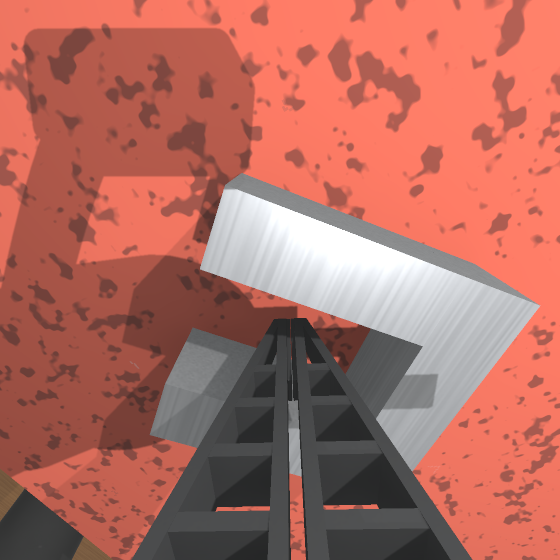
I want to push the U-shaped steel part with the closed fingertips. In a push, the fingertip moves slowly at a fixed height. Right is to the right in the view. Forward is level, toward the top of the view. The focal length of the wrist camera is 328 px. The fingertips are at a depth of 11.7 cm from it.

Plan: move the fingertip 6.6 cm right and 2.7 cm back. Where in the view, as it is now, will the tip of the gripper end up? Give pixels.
(459, 388)

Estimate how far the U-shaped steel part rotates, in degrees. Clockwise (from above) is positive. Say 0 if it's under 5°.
0
